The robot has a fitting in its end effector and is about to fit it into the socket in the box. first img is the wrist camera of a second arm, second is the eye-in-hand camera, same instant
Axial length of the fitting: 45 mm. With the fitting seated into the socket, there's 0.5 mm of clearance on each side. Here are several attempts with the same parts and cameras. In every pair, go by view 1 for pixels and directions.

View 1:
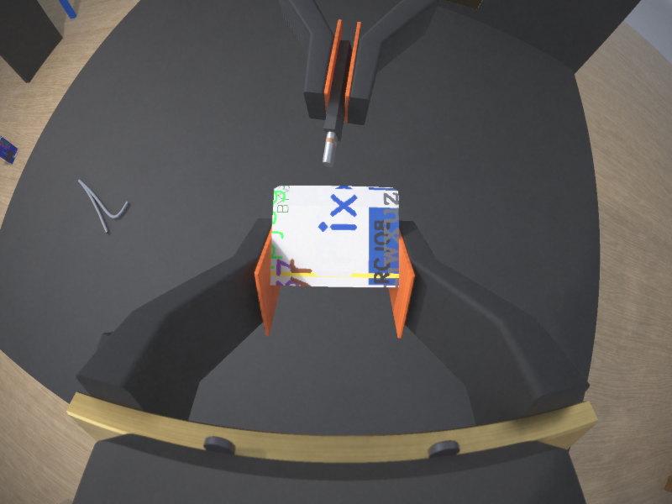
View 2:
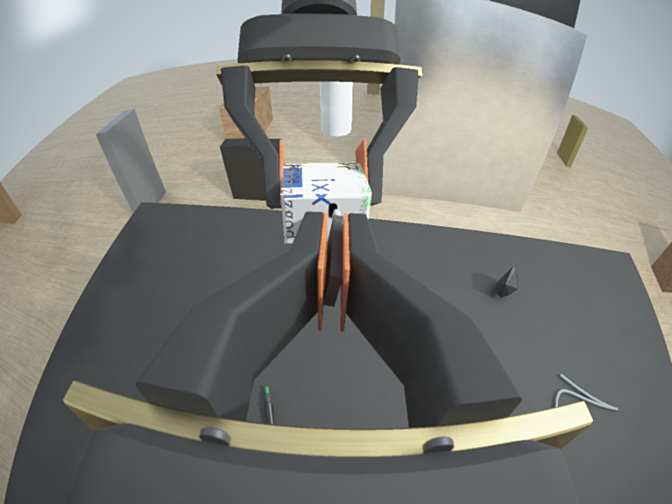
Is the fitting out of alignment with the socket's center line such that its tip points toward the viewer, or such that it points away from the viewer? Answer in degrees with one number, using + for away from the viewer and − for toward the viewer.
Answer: 8
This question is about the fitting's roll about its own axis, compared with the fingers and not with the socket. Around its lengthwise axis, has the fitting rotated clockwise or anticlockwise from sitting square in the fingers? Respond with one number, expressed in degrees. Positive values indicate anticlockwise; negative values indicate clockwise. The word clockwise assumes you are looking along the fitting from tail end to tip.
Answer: -10
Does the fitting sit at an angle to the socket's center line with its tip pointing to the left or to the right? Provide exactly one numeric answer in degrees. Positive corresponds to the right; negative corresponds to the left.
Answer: -7
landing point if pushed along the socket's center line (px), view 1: (327, 189)

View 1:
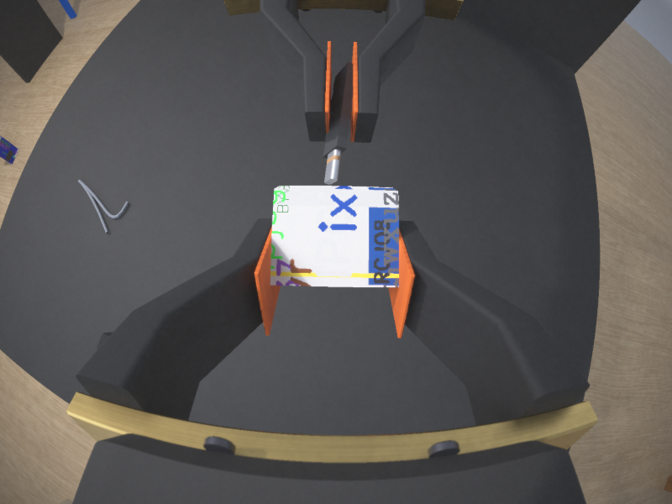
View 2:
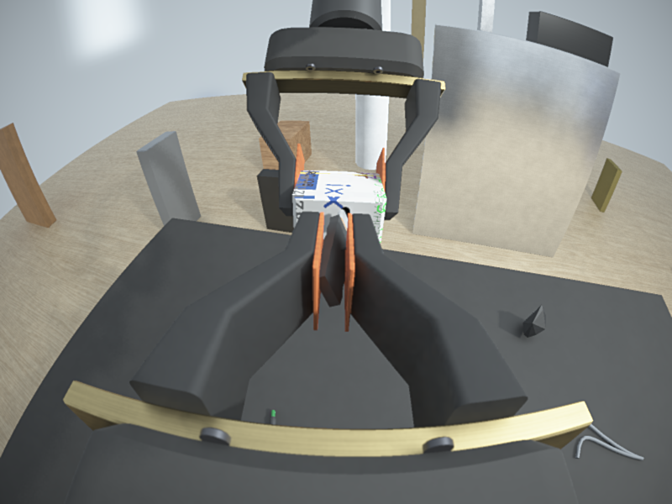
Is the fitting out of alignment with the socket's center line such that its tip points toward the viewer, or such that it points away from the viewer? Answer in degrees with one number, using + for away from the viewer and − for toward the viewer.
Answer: 0
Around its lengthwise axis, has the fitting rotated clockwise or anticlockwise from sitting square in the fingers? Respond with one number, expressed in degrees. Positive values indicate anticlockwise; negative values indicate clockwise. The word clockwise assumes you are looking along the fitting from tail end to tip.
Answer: 24
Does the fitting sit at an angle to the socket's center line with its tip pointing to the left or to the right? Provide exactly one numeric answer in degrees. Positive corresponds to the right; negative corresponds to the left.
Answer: -6
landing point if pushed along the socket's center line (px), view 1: (330, 190)

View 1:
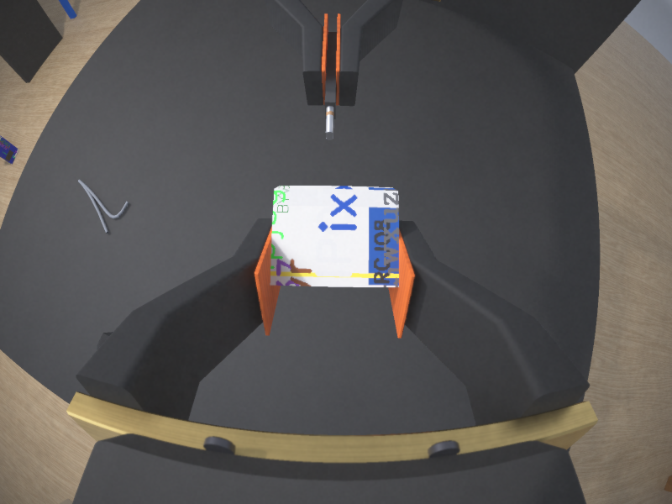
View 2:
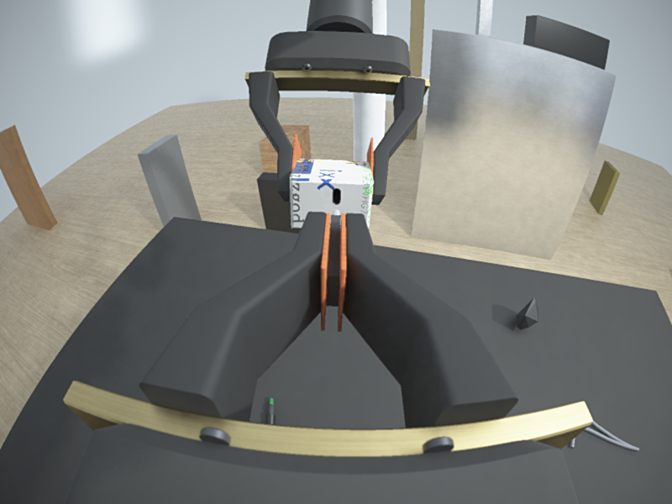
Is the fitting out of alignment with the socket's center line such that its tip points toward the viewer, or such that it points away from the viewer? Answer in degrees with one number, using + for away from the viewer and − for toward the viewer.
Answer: 0
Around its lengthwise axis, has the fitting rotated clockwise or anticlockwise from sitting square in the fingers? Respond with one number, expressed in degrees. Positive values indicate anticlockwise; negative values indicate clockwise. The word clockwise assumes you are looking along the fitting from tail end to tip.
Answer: 0
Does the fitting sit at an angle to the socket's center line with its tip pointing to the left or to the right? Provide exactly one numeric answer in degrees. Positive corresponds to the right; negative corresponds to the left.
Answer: 0
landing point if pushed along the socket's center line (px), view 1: (328, 191)

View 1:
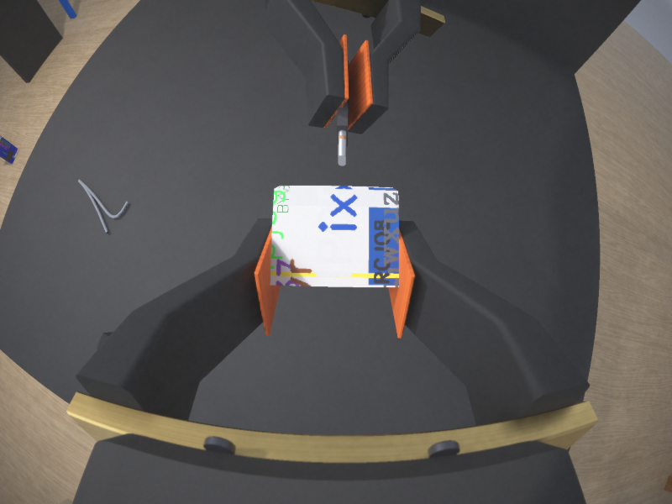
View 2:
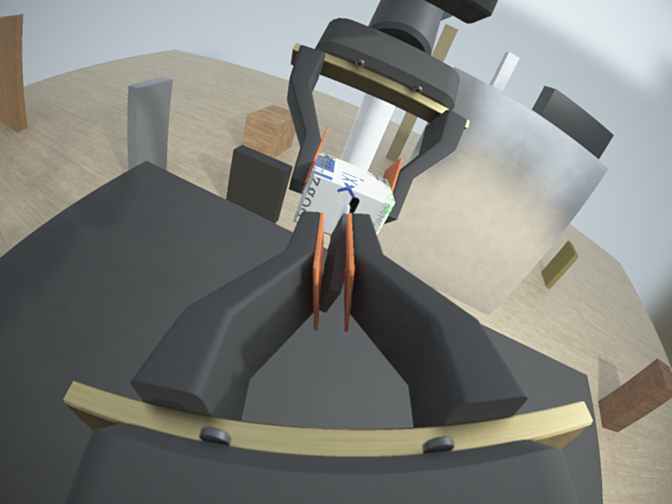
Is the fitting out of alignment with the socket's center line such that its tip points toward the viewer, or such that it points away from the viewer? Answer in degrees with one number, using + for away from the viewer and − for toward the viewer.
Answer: -11
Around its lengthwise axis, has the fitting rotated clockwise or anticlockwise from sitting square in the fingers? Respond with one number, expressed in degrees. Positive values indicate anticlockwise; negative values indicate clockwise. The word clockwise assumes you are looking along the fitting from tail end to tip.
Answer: -22
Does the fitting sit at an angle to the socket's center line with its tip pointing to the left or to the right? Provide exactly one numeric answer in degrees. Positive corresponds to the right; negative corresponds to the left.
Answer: -1
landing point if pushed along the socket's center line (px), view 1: (341, 190)

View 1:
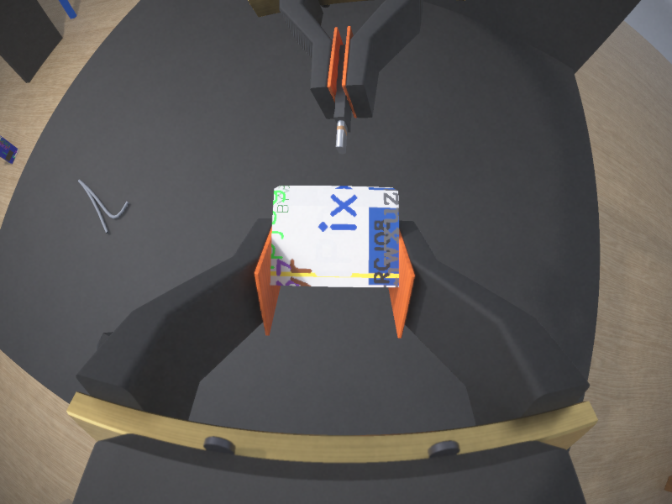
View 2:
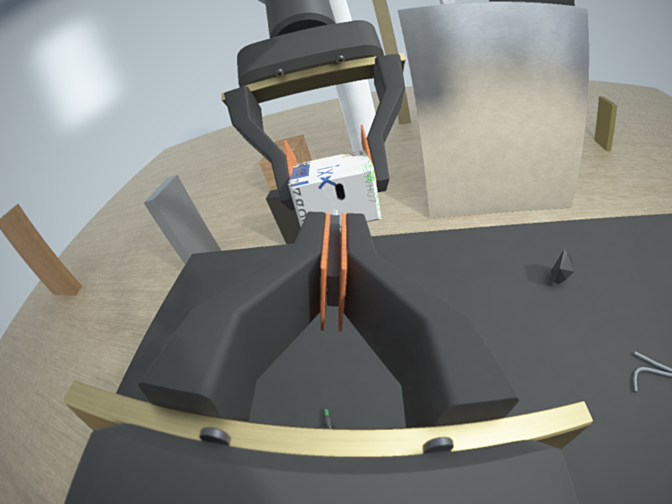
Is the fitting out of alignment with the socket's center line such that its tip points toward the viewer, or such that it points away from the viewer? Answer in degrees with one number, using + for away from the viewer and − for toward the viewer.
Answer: 0
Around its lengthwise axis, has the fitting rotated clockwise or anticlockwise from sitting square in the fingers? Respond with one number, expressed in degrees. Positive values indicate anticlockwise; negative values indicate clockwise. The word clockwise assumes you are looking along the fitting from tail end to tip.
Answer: 0
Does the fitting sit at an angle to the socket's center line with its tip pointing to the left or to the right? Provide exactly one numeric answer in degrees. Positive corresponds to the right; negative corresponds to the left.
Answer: -3
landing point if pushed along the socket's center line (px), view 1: (340, 194)
